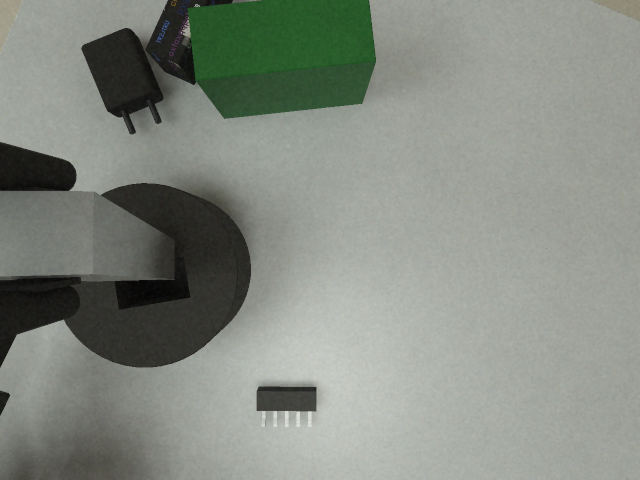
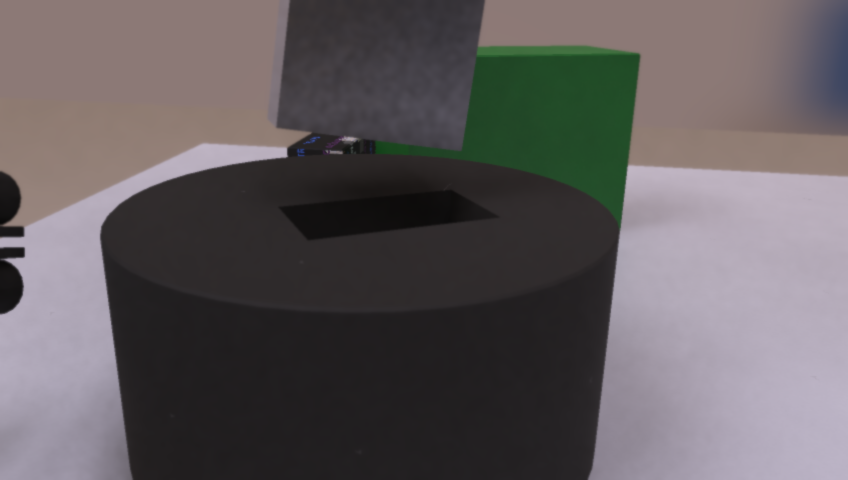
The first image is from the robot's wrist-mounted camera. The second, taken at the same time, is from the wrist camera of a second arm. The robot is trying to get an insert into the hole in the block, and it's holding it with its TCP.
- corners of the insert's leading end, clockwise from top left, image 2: [267, 119], [432, 140], [461, 151], [276, 128]
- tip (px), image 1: [136, 260]

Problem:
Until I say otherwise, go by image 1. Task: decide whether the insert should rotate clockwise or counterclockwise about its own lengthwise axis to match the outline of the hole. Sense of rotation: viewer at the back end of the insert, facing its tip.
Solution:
counterclockwise

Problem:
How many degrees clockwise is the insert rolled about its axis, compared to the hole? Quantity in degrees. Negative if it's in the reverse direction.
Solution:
8
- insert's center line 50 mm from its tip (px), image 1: [109, 254]
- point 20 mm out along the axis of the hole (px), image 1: [137, 286]
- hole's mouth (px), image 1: [151, 283]
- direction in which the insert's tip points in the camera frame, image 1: [-0.17, 0.10, 0.98]
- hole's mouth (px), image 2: [388, 212]
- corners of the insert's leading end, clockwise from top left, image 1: [98, 241], [174, 239], [174, 279], [97, 281]
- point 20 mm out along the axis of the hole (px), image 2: [388, 119]
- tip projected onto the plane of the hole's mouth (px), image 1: [146, 259]
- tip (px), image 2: [361, 134]

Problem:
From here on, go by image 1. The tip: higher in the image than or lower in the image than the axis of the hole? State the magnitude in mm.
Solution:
higher, 14.5 mm

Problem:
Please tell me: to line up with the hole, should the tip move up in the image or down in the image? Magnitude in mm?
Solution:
down, 14.5 mm
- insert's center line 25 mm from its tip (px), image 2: [376, 20]
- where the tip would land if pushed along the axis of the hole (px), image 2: [362, 195]

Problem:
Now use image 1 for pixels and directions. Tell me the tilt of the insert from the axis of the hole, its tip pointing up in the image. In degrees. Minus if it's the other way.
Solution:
-4

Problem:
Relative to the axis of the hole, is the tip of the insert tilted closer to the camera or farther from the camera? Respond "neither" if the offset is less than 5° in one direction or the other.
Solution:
farther

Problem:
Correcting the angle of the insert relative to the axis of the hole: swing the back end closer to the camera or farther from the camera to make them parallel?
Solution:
farther
